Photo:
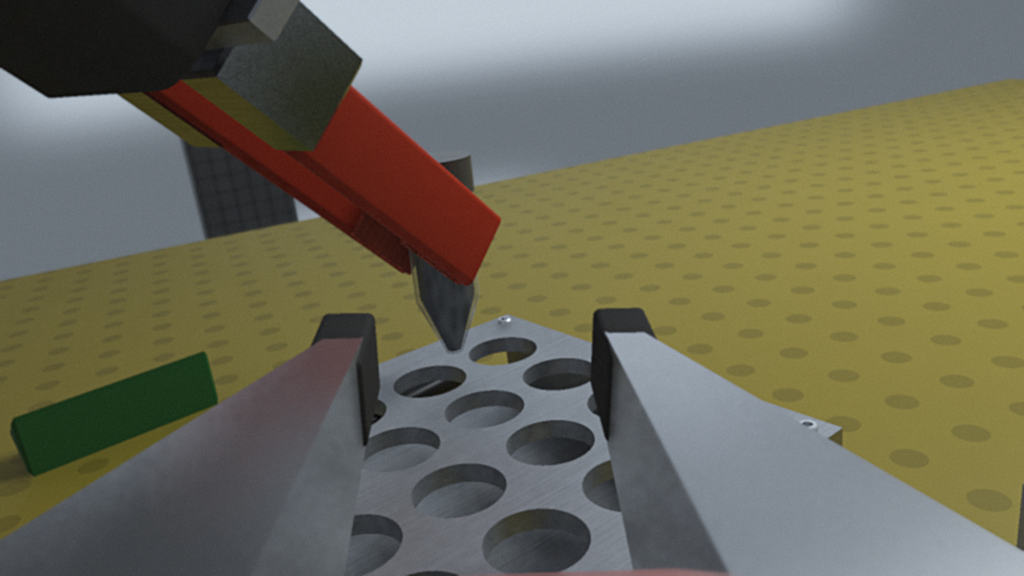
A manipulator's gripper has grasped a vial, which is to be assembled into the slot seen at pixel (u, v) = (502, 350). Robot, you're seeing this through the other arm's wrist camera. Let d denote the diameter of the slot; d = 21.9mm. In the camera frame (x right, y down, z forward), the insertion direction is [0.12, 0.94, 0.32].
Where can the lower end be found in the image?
x=454, y=351
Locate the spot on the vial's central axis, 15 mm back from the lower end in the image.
x=448, y=303
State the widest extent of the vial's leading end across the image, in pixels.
16
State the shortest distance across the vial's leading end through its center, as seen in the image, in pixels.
6
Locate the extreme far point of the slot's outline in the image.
x=499, y=338
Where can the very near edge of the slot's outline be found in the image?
x=505, y=364
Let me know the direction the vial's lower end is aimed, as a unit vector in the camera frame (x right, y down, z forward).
[0.10, 0.95, 0.30]
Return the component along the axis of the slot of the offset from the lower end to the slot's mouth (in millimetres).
7.0
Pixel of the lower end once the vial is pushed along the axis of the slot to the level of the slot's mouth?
x=457, y=372
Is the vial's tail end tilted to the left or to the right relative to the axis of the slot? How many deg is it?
1° right
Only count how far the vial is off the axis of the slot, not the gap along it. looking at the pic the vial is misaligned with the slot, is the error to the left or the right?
to the left
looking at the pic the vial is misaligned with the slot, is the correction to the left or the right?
to the right
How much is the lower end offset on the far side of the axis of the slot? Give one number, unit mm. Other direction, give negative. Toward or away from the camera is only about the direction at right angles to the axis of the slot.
-11.7
